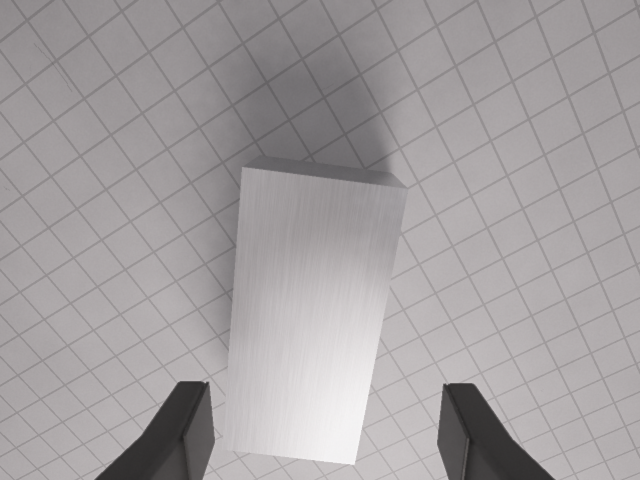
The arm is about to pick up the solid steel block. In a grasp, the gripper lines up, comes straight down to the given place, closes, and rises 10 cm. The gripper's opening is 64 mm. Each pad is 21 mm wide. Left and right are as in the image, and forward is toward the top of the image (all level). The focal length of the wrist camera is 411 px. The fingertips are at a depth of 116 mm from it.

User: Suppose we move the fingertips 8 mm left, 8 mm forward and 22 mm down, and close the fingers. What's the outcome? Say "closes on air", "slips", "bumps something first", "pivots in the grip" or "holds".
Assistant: closes on air
